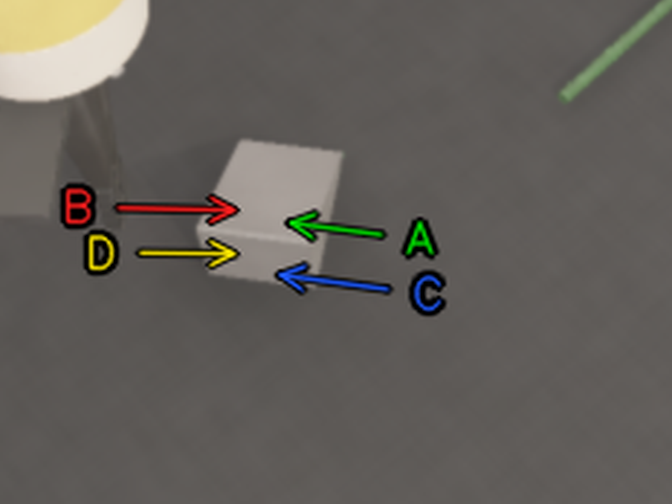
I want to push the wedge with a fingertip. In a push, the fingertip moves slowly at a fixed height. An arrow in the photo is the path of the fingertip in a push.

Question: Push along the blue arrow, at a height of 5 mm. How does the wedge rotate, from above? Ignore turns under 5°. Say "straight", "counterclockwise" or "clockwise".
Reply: clockwise
